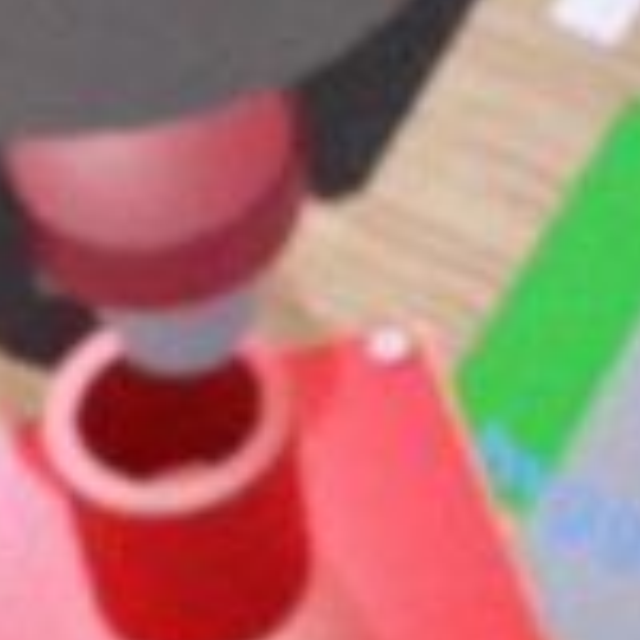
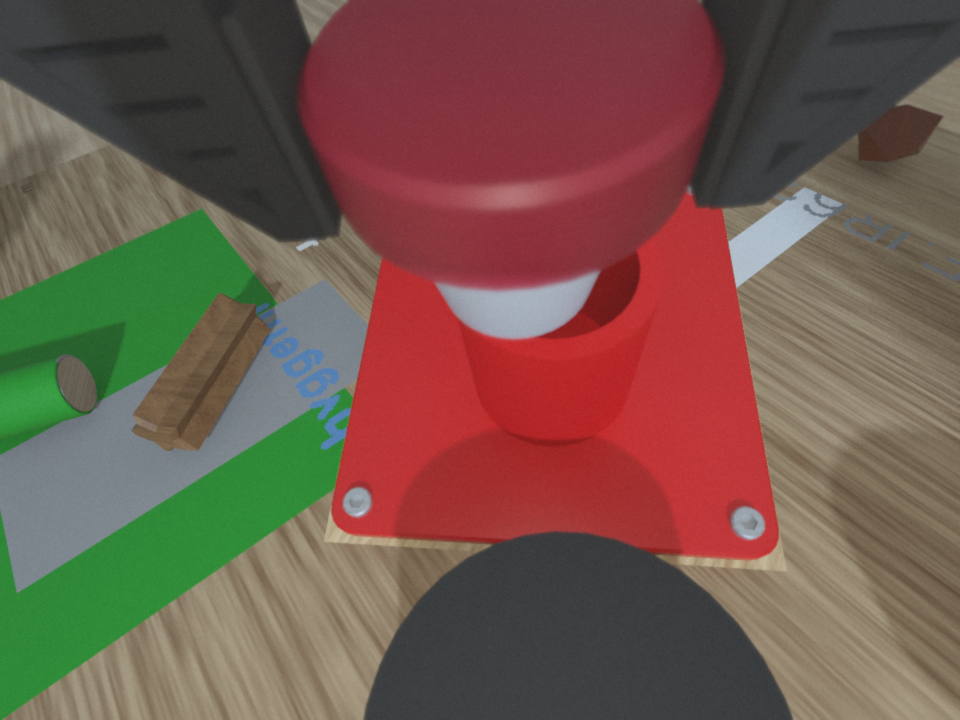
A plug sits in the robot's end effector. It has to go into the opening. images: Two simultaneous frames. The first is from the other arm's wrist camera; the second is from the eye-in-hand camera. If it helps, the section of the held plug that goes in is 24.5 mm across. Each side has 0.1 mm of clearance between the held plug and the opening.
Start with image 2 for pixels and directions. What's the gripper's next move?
Shift the plug 5 mm to the right and 7 mm away from the viewer. Then push it straight in.
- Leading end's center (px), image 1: [185, 311]
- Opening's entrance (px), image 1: [168, 407]
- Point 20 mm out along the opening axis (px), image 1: [147, 301]
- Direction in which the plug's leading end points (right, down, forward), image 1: [0.06, 0.73, 0.68]
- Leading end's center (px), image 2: [516, 274]
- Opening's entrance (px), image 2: [553, 266]
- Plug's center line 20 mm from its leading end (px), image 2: [508, 145]
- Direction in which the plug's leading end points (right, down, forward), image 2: [0.09, 0.48, 0.87]
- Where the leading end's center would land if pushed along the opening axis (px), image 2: [518, 309]
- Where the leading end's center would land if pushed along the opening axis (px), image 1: [193, 352]
